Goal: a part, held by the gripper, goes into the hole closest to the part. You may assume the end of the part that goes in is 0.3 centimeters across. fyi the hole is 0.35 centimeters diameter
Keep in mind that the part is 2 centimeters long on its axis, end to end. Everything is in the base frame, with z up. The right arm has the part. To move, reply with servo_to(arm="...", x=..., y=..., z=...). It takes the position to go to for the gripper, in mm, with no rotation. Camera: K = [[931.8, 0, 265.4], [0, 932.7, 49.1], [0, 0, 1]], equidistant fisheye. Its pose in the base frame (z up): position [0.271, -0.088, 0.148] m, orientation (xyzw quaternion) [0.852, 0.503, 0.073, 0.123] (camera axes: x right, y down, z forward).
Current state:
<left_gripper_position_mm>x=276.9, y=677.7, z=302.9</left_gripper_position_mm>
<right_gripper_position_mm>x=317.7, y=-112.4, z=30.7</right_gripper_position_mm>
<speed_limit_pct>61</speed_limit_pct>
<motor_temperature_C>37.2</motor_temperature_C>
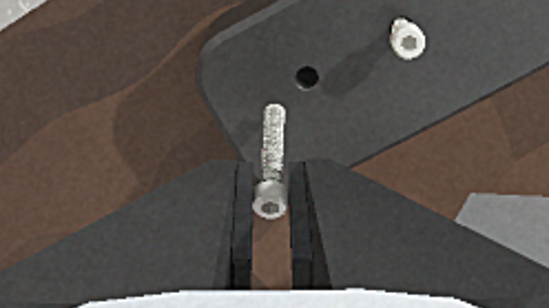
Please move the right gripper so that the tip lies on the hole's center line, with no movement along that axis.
servo_to(arm="right", x=316.4, y=-106.0, z=30.7)

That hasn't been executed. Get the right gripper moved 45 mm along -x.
servo_to(arm="right", x=272.7, y=-112.4, z=30.7)
